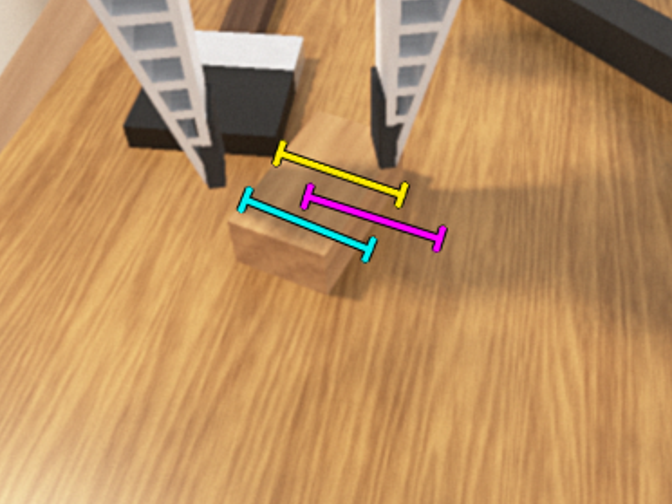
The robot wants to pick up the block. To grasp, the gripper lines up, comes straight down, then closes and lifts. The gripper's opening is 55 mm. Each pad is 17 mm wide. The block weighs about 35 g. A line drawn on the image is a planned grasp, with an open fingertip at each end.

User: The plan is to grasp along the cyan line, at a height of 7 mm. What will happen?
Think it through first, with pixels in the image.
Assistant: Open fingertips: (245, 199) and (369, 249)
Way in: clear.
The fingers overlap it by 15 mm from their tips.
Width at the pads: 38 mm
Once gripped, the pads press on it head-on.
Weight: about 35 g
Center of mass: (321, 197), 12 mm horizontally from the middle of where it's gripped
The pads can hold that.
Answer: It's held firmly, and lifts cleanly.
